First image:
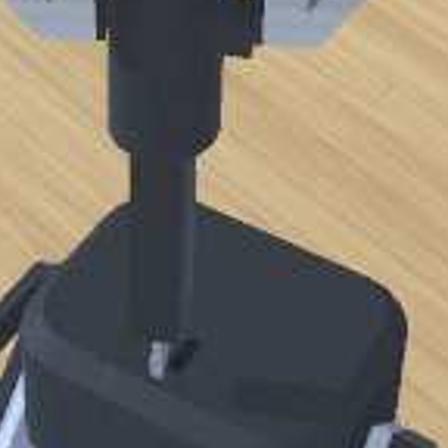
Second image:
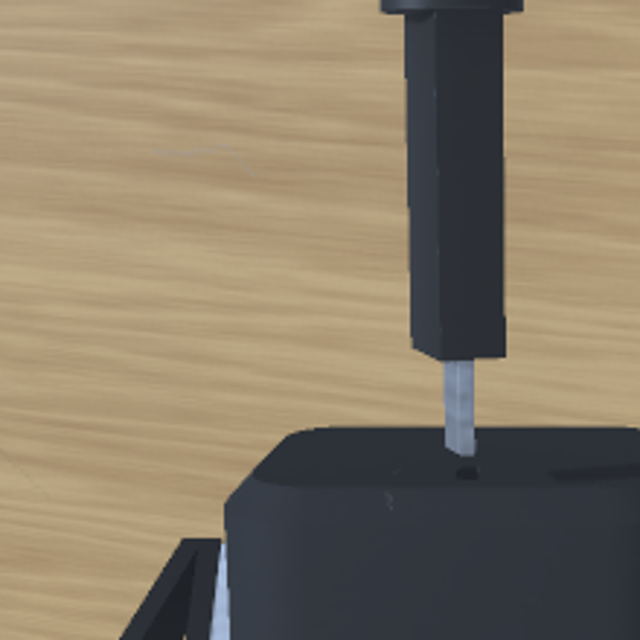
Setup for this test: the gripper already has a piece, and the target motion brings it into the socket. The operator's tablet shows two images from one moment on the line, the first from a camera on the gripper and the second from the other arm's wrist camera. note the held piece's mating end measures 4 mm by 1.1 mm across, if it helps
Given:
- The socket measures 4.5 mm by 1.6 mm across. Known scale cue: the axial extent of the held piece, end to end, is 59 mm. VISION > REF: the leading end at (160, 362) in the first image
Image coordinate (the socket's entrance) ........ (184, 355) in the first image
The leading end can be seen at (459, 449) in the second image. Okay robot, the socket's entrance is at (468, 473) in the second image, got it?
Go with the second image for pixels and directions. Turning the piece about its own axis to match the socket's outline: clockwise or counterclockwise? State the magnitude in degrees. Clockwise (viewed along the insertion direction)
clockwise, 22 degrees

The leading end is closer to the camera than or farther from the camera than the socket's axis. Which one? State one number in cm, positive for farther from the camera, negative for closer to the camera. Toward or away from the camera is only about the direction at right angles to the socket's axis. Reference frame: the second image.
-0.37

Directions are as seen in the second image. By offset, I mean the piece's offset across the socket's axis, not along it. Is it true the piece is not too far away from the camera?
Yes
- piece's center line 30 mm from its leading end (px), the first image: (164, 108)
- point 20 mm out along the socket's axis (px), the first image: (188, 196)
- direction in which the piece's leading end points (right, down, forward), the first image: [-0.03, 0.85, 0.53]
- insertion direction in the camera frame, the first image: [-0.03, 0.85, 0.53]
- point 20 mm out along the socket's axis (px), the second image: (463, 183)
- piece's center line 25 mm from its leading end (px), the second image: (452, 68)
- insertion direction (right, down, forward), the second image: [0.01, 0.97, 0.23]
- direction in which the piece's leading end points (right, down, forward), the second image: [0.01, 0.97, 0.23]
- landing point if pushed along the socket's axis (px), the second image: (459, 485)
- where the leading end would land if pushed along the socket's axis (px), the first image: (159, 380)
